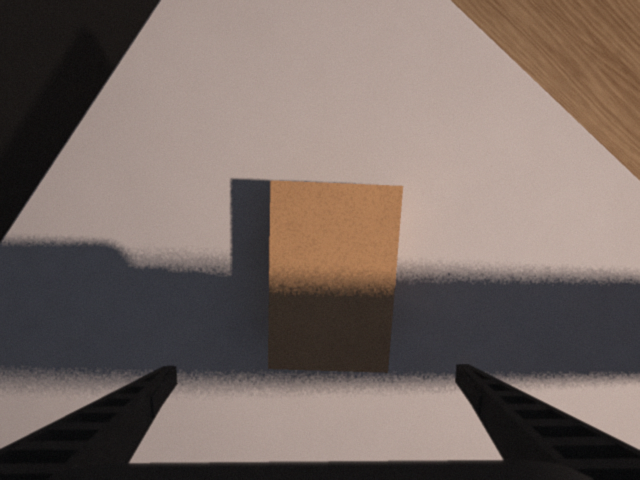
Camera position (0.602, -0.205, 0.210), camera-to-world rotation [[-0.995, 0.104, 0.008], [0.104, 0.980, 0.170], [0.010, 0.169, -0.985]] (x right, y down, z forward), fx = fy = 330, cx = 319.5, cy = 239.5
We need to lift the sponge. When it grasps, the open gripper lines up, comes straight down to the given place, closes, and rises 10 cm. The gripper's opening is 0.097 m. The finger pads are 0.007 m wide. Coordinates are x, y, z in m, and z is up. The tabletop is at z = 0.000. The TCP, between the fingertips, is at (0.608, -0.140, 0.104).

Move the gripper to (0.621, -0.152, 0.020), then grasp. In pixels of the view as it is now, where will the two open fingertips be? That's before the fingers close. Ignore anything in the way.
(212, 276) and (375, 276)

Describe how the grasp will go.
A finger hits the sponge on the way in.
